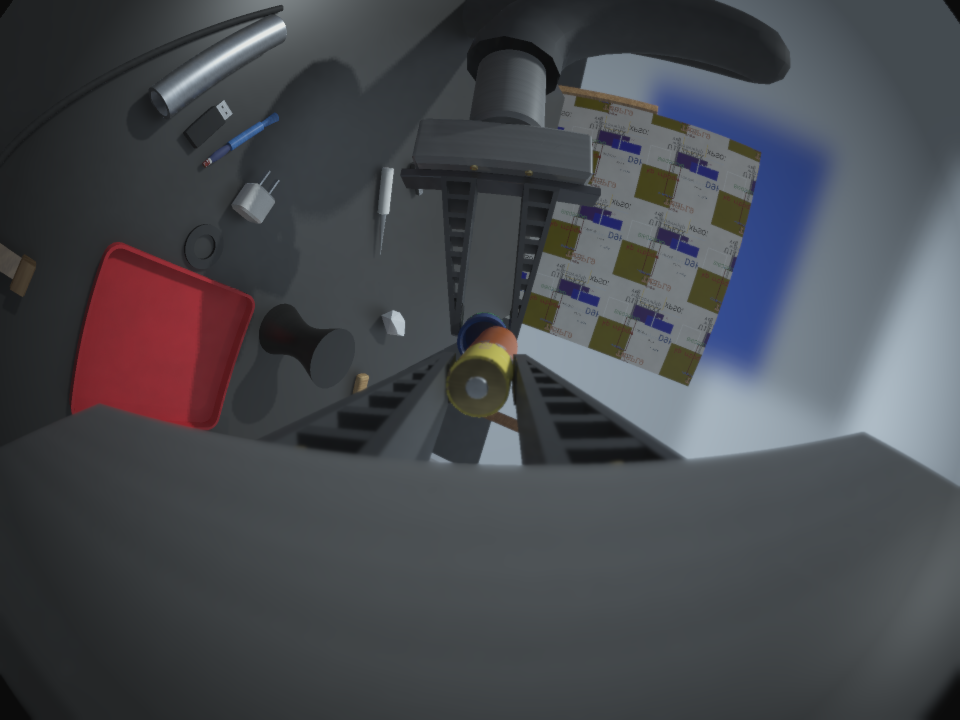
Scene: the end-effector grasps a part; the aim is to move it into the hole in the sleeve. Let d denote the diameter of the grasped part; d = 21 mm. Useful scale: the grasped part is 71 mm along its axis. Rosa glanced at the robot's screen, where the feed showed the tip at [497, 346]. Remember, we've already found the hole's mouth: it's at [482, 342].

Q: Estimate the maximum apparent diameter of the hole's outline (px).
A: 41
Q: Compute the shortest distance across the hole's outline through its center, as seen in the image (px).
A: 40
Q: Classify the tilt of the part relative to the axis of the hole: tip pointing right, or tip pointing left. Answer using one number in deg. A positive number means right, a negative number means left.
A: 5.2
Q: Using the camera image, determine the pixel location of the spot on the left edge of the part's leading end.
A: [476, 346]
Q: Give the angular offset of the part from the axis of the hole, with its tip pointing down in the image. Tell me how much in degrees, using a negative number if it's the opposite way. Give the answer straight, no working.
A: 0.2
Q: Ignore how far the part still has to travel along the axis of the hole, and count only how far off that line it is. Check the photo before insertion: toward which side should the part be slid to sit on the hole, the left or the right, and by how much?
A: The left, 7.7 mm
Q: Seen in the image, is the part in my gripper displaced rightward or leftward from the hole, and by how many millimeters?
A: Rightward, 7.7 mm
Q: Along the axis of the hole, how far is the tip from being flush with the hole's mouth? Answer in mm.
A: Can't tell exactly from nearly end-on: about 6 to 27 mm. A side view would settle it.
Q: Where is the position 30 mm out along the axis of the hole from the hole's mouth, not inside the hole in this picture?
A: [480, 353]
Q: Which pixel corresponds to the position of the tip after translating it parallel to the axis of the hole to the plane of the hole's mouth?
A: [497, 342]
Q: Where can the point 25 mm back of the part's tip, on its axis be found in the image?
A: [491, 357]
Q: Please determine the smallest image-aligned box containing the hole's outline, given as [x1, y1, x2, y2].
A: [462, 321, 503, 362]
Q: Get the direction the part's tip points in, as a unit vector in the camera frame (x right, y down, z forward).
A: [0.14, -0.18, 0.97]
